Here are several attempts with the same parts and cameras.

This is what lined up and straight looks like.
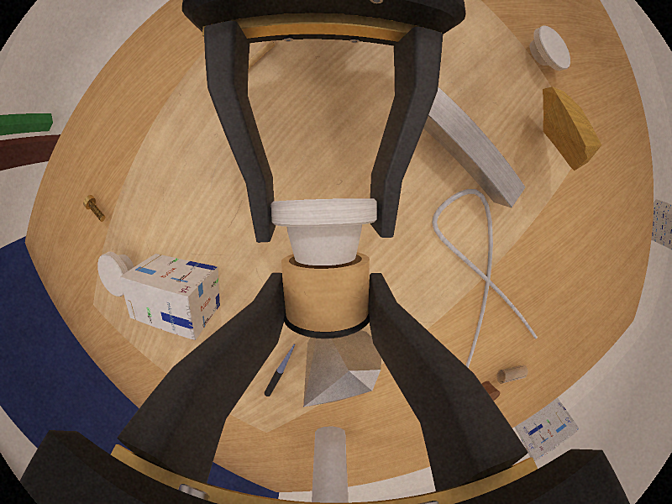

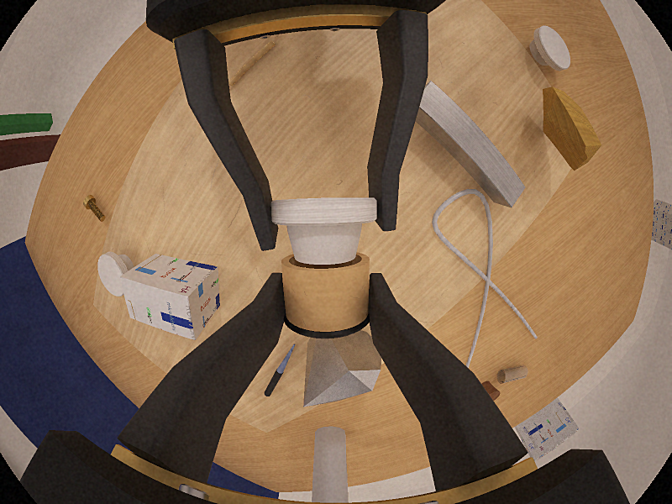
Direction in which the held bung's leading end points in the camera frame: [0.02, 0.98, 0.21]

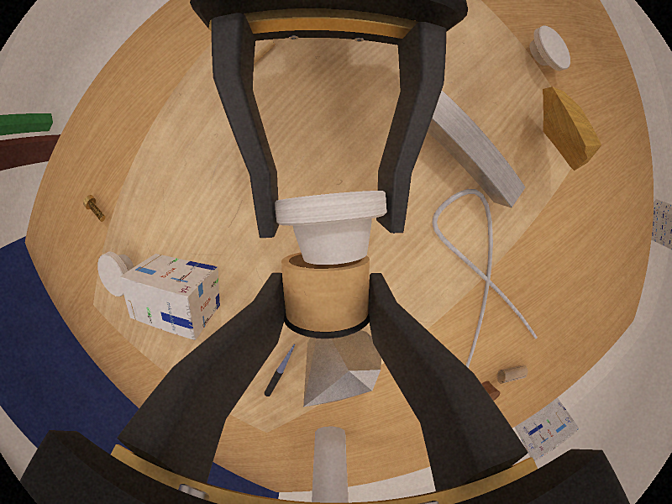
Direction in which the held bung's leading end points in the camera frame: [0.09, 0.97, 0.22]
